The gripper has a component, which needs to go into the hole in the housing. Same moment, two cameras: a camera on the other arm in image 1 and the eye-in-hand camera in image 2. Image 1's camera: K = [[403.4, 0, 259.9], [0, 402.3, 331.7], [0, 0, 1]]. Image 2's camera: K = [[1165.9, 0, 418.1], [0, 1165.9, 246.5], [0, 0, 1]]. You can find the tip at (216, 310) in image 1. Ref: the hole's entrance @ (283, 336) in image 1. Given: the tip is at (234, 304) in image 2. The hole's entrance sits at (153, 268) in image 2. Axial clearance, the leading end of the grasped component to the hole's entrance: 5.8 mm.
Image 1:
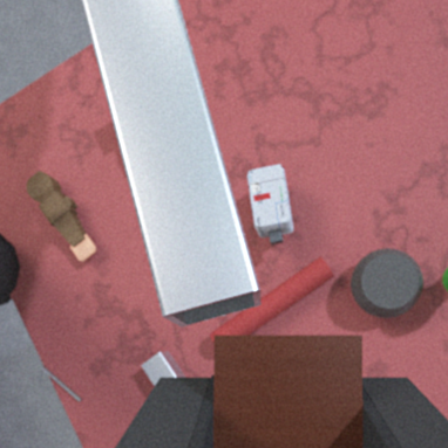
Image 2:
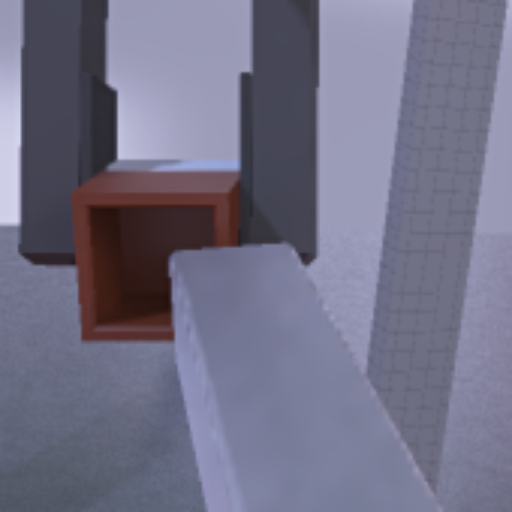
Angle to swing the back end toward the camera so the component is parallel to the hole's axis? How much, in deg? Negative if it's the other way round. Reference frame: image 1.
4

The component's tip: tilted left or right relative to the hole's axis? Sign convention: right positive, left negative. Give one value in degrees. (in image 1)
15

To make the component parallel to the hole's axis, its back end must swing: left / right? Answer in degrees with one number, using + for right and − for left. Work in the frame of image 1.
15

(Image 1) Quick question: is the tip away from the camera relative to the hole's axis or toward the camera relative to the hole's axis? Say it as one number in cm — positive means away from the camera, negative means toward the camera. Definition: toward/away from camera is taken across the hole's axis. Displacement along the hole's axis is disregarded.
0.5

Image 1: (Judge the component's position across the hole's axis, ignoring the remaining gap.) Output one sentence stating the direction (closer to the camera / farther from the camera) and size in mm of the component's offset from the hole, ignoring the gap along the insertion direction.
The component is 5 mm farther from the camera.

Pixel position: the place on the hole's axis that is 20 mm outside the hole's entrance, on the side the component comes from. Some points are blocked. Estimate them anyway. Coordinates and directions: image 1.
(283, 240)

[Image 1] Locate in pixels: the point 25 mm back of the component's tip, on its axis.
(188, 204)

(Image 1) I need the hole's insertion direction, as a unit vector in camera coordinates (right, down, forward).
[0.00, 1.00, -0.03]

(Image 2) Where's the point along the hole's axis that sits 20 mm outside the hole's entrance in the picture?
(124, 303)

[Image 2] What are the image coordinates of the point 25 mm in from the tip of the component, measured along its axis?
(256, 364)

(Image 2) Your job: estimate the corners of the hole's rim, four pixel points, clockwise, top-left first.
(87, 208), (213, 208), (218, 327), (95, 327)

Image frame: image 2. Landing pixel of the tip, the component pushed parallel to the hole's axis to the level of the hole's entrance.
(240, 294)

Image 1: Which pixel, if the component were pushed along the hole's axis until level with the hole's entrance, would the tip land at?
(216, 336)

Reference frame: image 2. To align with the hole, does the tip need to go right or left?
left

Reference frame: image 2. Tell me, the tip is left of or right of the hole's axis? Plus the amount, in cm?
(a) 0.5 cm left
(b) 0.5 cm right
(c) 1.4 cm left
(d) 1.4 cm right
d
